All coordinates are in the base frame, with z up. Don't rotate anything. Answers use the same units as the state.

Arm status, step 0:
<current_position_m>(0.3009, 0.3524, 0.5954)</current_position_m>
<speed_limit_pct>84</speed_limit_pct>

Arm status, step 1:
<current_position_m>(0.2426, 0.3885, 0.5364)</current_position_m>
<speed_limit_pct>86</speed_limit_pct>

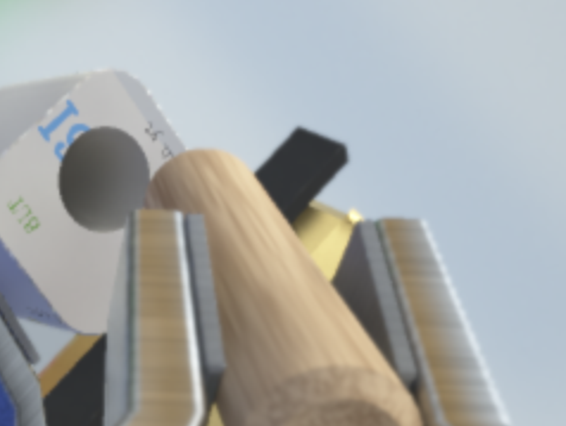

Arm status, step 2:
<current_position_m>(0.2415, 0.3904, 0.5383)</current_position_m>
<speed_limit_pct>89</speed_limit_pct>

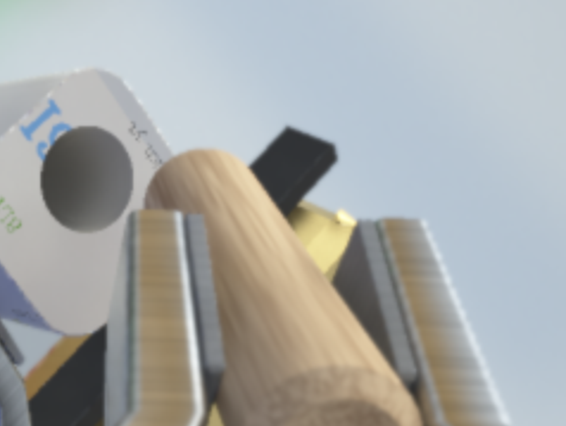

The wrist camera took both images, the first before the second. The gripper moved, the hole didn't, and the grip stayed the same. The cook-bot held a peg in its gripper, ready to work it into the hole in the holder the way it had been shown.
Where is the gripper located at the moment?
(0.2415, 0.3904, 0.5383)
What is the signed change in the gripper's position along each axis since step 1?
(-0.0011, 0.0019, 0.0019)
